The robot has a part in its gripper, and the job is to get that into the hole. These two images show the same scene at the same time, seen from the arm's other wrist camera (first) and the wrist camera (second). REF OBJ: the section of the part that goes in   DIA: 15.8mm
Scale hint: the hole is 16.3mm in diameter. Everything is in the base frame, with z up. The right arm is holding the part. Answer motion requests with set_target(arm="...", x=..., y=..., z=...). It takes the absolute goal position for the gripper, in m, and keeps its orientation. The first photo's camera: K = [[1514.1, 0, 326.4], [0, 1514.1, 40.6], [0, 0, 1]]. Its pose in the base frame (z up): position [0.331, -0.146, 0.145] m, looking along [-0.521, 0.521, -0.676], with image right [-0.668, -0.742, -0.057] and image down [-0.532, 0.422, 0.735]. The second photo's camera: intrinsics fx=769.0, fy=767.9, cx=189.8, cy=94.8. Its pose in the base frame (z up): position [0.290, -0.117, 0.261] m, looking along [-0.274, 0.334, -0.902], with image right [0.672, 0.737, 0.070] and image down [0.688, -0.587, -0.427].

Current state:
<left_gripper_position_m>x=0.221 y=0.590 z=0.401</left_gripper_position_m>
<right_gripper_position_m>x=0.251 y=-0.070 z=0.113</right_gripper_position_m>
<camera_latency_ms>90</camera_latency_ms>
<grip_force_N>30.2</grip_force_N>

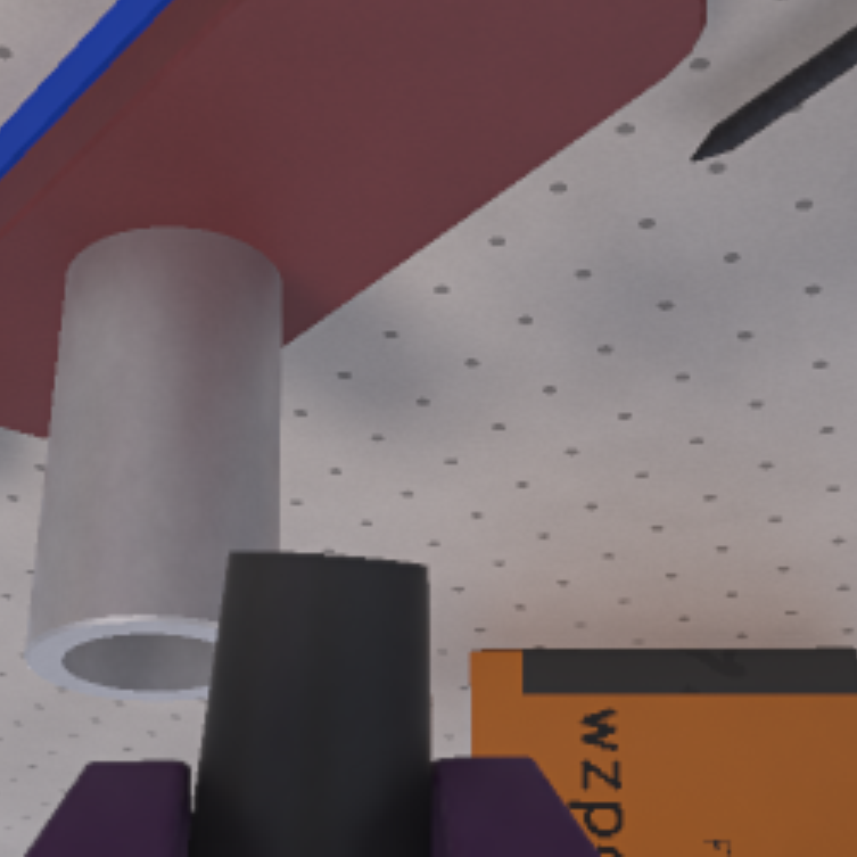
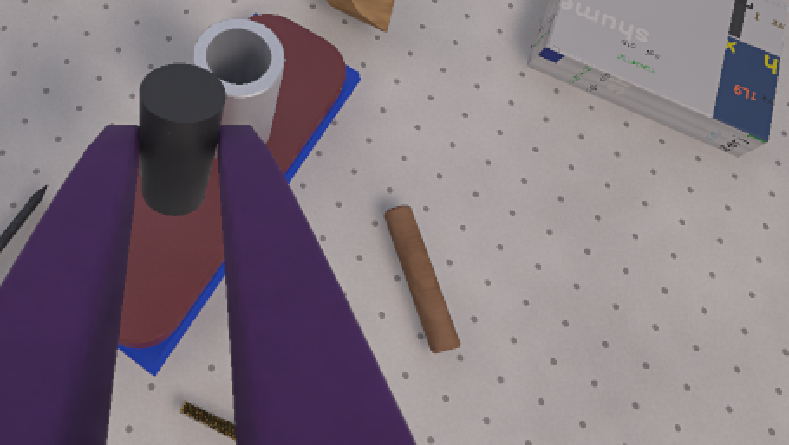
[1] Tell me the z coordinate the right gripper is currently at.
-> 0.113 m
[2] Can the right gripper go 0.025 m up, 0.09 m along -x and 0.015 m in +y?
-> set_target(arm="right", x=0.161, y=-0.055, z=0.138)
